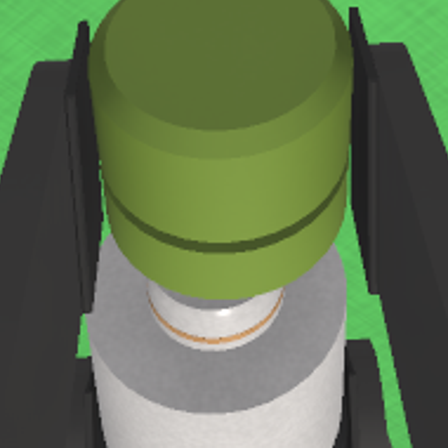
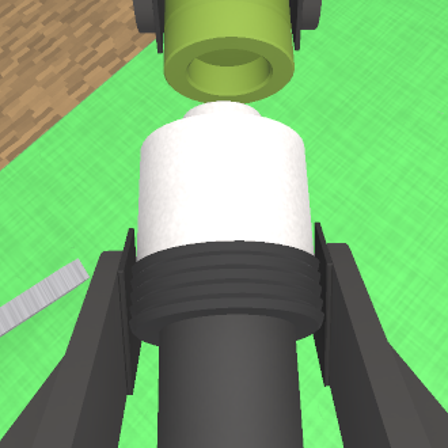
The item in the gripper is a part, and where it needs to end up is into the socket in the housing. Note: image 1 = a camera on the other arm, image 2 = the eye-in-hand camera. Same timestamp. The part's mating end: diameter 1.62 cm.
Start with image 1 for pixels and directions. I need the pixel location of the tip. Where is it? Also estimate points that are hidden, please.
[214, 250]
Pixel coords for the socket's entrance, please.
[226, 194]
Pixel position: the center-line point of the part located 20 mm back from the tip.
[219, 350]
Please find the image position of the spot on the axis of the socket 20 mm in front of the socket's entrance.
[231, 300]
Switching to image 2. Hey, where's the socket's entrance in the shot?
[229, 73]
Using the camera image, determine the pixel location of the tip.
[222, 121]
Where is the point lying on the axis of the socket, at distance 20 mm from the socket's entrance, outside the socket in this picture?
[232, 163]
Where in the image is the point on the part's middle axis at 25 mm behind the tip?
[225, 243]
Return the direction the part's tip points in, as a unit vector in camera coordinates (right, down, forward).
[-0.04, -0.87, 0.49]
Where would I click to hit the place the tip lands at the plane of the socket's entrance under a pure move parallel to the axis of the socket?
[220, 75]
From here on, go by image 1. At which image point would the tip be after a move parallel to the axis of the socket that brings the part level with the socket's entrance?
[211, 191]
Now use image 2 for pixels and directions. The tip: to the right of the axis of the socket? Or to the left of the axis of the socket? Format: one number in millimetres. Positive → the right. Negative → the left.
-1.7
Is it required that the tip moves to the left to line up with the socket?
no
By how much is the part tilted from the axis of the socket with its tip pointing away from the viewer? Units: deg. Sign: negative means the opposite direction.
+0.9
